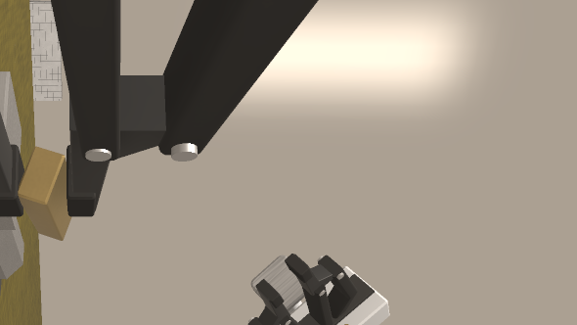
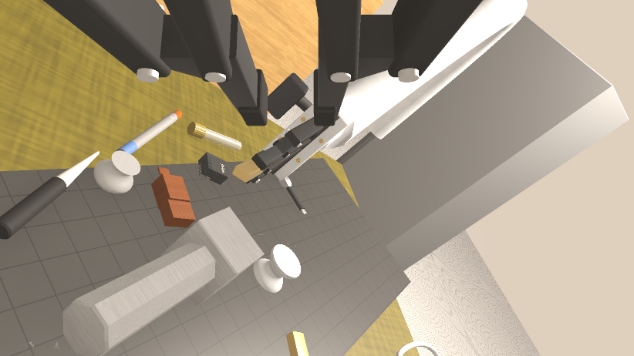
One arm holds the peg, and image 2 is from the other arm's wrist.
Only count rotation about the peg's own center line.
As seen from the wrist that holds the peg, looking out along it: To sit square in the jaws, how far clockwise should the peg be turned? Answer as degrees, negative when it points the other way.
-20
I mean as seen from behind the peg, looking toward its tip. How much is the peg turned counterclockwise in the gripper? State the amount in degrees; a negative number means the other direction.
-20
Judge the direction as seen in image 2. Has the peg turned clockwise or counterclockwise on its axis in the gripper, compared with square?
Counterclockwise
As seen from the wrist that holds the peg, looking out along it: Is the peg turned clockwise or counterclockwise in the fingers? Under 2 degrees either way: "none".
Clockwise
